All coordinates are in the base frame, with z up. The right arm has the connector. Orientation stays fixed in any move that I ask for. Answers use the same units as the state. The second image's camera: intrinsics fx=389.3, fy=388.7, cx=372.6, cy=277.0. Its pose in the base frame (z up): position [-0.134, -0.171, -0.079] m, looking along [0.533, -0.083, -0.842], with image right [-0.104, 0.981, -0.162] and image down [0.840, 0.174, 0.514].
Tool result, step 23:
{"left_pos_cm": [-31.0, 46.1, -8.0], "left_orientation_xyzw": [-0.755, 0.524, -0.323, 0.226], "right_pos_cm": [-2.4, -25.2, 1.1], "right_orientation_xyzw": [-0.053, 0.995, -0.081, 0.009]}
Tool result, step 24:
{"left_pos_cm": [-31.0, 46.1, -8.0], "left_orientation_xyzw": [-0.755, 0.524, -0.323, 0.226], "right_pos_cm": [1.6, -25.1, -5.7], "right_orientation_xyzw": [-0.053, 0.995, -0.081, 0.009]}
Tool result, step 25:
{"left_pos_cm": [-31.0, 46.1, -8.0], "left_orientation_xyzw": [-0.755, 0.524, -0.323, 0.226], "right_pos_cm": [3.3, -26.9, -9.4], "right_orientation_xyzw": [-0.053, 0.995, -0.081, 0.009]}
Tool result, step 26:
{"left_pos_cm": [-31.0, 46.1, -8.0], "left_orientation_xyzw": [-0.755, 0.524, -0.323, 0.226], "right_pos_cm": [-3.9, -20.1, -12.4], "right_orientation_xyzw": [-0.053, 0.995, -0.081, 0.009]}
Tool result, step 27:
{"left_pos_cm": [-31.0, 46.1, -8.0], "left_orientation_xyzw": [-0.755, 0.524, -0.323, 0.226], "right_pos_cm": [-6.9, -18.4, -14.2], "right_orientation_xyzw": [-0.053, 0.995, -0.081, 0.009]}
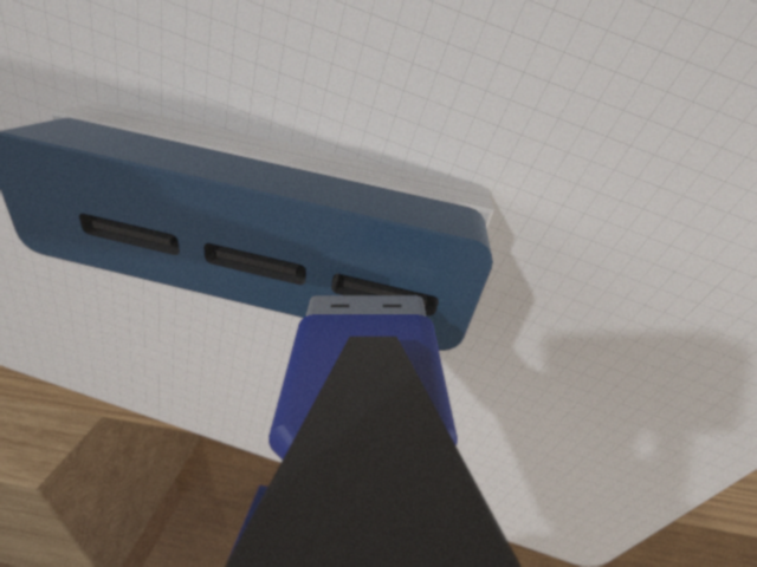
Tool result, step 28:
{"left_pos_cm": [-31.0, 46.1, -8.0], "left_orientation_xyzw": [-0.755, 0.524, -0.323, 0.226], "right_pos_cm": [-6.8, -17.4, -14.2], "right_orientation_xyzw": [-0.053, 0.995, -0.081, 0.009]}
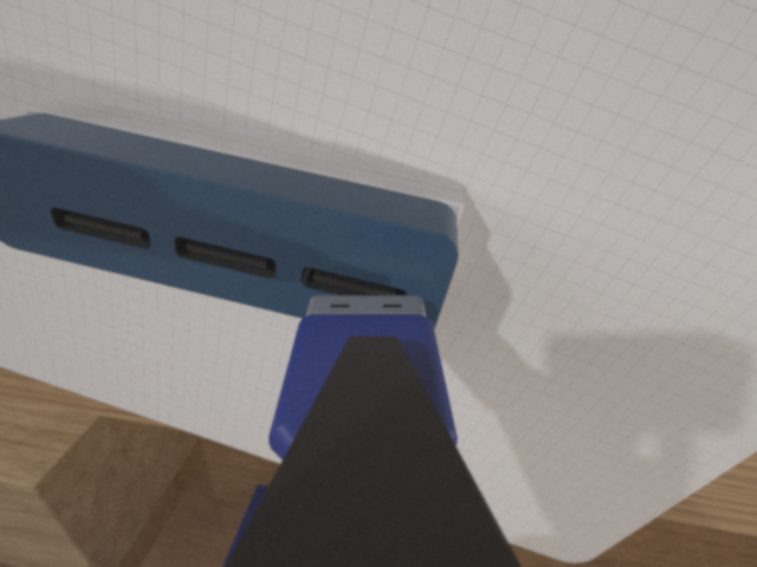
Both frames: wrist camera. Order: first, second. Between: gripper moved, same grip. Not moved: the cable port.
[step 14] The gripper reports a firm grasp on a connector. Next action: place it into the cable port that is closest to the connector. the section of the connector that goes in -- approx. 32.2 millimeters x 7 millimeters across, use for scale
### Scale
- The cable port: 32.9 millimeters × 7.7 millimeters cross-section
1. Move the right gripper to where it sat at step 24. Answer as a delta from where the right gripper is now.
[8.4, -7.7, 8.5]
